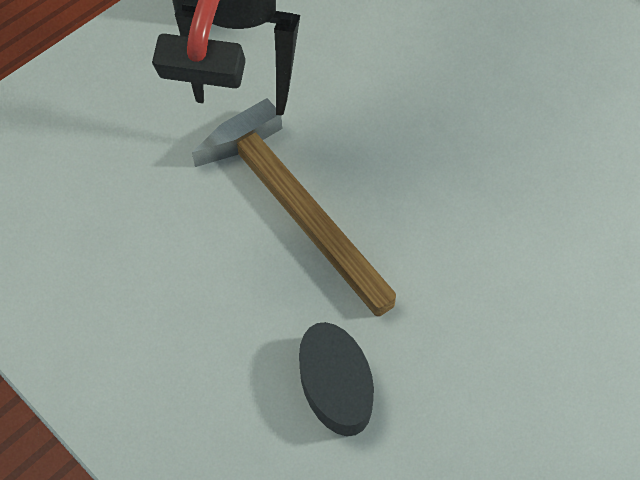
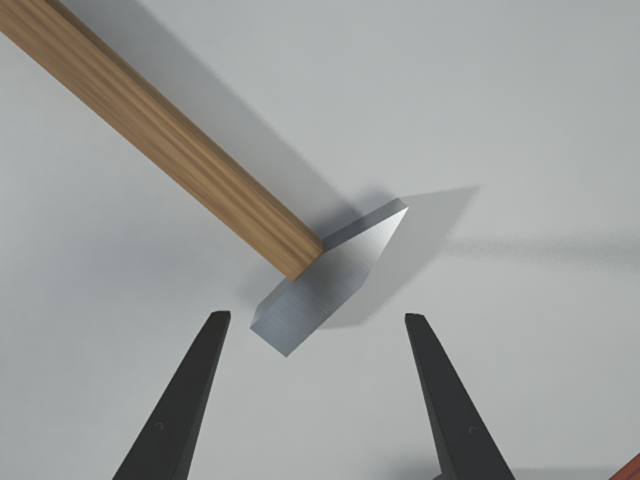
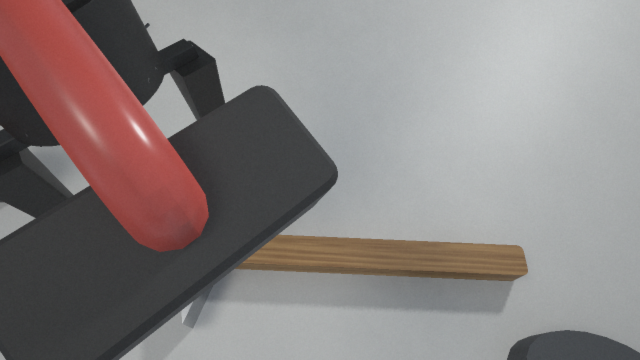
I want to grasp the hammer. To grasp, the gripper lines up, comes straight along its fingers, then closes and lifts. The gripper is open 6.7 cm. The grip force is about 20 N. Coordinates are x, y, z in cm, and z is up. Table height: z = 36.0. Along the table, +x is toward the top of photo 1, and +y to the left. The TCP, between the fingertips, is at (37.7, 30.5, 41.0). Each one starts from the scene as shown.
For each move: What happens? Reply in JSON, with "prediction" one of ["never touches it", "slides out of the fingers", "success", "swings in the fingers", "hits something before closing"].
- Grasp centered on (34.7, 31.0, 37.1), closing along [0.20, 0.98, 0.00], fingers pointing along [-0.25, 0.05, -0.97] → {"prediction": "hits something before closing"}
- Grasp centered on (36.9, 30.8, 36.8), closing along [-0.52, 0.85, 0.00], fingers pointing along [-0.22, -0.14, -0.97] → {"prediction": "hits something before closing"}
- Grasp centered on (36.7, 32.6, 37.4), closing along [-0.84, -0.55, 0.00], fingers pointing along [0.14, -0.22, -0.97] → {"prediction": "success"}
